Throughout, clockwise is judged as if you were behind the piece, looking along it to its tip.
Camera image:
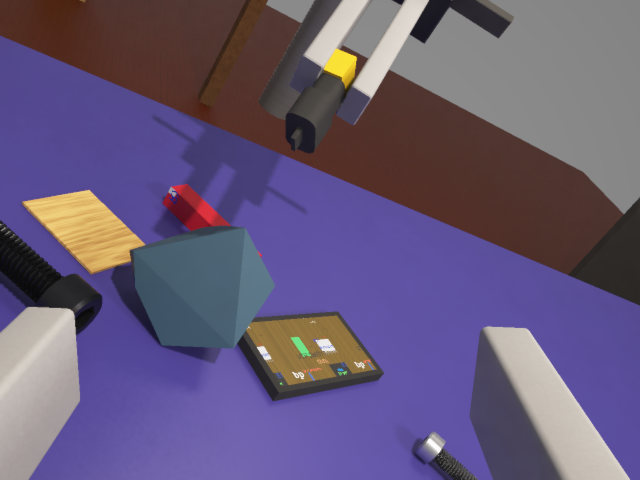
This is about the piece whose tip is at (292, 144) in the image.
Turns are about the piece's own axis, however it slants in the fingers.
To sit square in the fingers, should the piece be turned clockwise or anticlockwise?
anticlockwise

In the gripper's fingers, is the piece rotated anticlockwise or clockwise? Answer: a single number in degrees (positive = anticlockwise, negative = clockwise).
-16.0
